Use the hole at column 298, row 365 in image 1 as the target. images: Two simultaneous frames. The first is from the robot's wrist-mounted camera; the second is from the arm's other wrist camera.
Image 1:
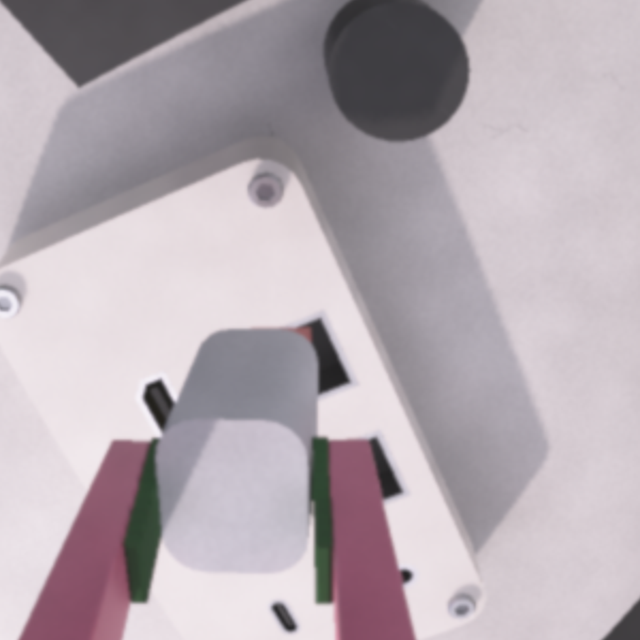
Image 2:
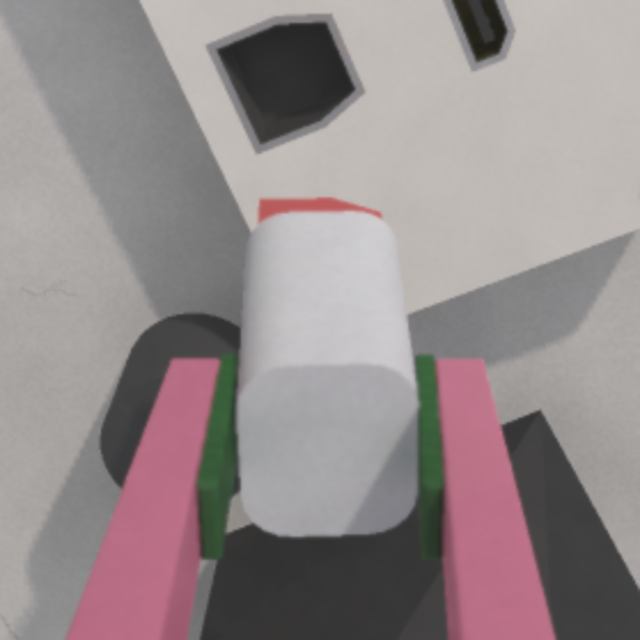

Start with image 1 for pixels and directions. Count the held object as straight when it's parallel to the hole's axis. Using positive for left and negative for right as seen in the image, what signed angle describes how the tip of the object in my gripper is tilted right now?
-4°
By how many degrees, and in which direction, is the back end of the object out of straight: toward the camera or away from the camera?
6°, toward the camera
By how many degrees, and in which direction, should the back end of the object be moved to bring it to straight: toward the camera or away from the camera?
6°, away from the camera
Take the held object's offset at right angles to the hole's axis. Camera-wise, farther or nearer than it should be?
Nearer
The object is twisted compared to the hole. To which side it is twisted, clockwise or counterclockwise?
Clockwise
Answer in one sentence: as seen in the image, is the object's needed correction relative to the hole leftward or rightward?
Its needed correction is rightward.
